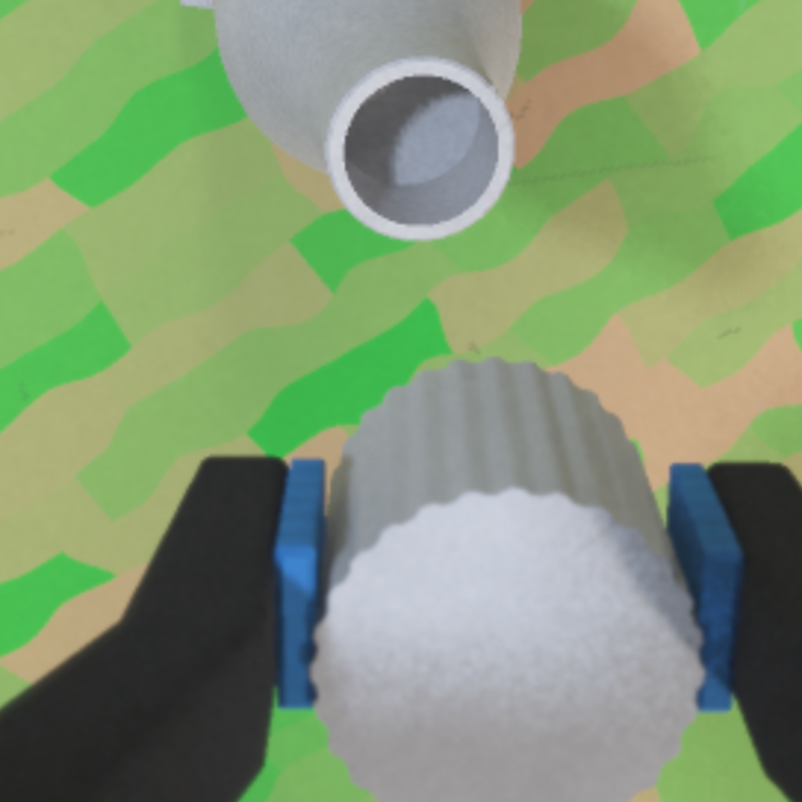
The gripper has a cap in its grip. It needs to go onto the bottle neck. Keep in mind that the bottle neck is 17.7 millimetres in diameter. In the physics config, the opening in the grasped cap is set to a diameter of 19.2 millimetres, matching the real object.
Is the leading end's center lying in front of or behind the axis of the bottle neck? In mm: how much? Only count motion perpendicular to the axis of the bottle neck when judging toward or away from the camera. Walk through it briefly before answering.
Leading end at (488, 511), bottle neck at (421, 151)
Gap along the axis ≈ 44.9 mm
Pushed straight on, it lands at (417, 294)
Its miss has a component of 132.6 px away from the viewer
Scale that way ≈ 10.02 px/mm
Offset = 132.6 / 10.02 = 13.2 mm
Final answer: behind, 13.2 mm

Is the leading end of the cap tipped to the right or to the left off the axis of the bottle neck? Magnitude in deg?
right, 4°

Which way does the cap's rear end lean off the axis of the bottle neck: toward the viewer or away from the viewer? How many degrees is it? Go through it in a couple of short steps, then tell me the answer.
If it were straight, the cap would be seen about 29° from end-on
It's seen about 21° from end-on
Its rear end leans 29 - 21 = 8° toward the viewer, so its leading end points away from the viewer
Final answer: toward, 8°

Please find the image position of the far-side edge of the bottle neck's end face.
(451, 236)

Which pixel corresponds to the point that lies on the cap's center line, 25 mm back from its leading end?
(505, 648)

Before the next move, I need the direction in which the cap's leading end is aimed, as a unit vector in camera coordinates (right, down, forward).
[-0.05, -0.33, 0.94]

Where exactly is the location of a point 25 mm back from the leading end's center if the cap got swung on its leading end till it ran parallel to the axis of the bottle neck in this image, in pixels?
(548, 691)
